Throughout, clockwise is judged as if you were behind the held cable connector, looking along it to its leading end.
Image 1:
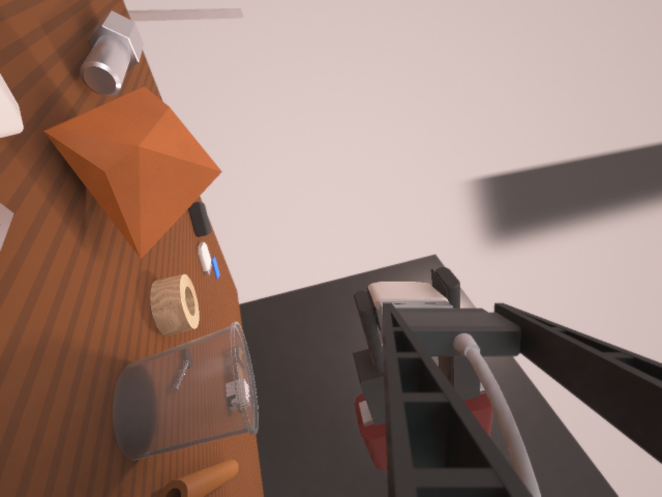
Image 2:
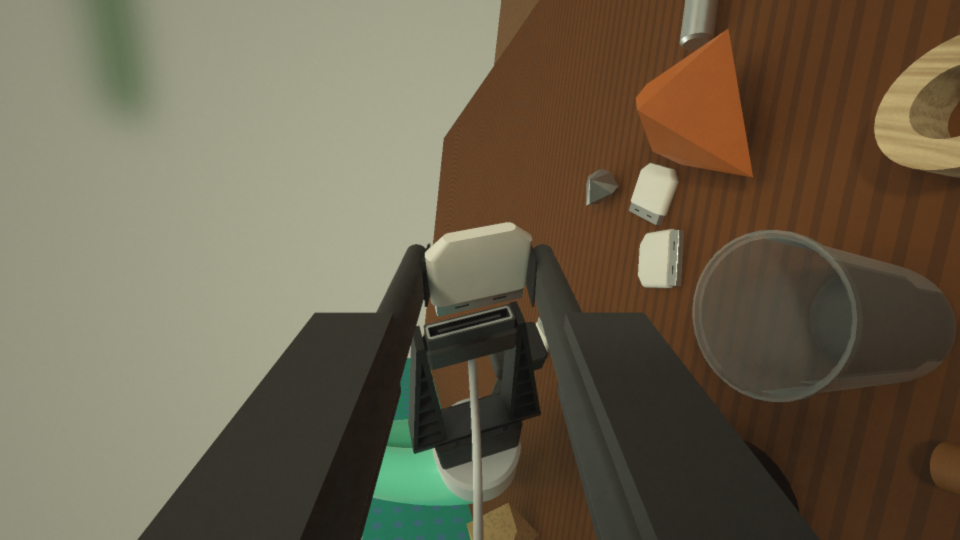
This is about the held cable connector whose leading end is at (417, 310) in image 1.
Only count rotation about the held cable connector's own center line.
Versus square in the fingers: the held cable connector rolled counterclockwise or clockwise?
counterclockwise
